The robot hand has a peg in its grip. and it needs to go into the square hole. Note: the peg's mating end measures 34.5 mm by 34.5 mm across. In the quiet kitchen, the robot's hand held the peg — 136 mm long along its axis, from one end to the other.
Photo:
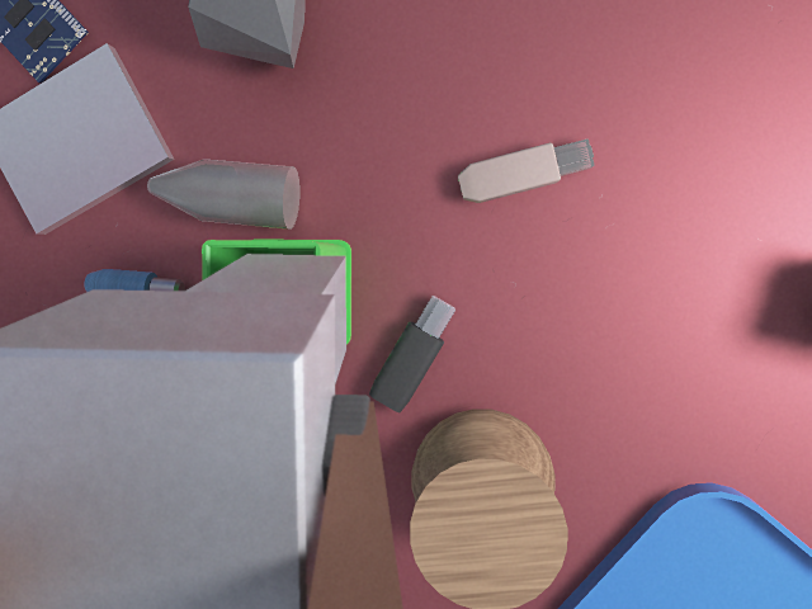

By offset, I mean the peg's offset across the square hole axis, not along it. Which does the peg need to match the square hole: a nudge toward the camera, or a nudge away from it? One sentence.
It needs a nudge away from the camera.
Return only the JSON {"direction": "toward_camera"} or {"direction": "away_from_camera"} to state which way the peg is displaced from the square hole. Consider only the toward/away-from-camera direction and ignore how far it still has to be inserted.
{"direction": "toward_camera"}
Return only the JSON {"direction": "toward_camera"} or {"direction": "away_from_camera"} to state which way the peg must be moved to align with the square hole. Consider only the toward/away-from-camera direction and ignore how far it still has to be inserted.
{"direction": "away_from_camera"}
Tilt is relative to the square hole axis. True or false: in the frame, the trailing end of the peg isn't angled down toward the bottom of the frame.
False
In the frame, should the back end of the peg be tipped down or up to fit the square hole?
up
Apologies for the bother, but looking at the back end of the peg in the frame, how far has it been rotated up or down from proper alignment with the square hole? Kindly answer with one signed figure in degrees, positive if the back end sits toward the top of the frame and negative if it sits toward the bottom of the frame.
-9.9°
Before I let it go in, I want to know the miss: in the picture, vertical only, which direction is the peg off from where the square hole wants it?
Down
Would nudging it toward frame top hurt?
No
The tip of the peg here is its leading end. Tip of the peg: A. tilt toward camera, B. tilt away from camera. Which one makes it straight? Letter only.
A
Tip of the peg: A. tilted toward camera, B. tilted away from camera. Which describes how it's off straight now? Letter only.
B
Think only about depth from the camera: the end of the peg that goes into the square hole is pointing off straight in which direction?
Away from the camera
